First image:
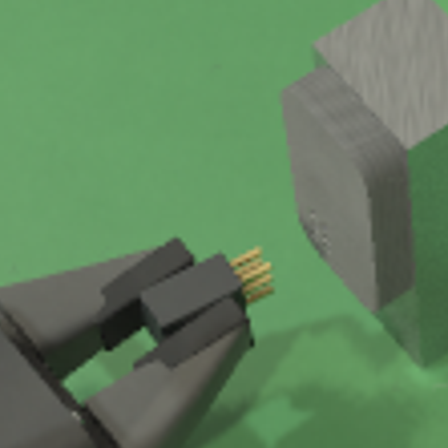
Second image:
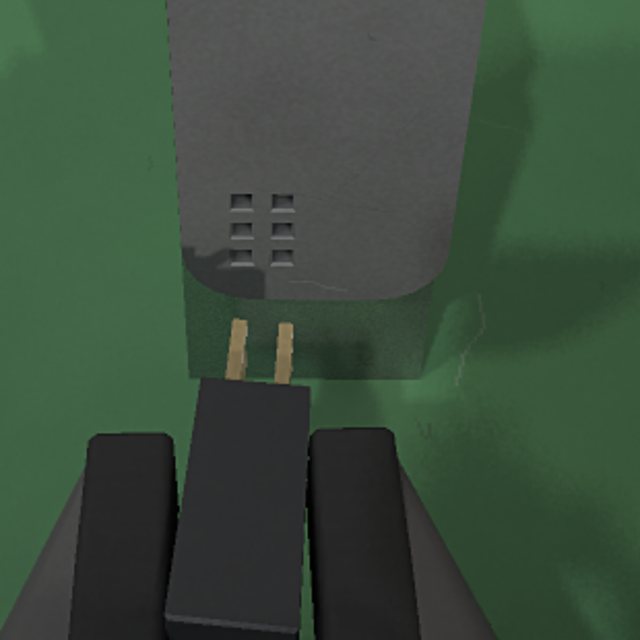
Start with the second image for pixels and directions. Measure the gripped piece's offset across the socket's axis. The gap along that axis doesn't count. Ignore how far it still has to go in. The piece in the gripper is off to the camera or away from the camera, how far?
Away from the camera, 1.1 mm.
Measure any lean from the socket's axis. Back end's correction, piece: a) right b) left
a
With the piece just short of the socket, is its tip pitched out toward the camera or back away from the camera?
Back away from the camera
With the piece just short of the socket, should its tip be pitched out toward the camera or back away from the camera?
Out toward the camera
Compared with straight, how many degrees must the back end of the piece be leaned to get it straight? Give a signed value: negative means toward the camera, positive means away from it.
+3°
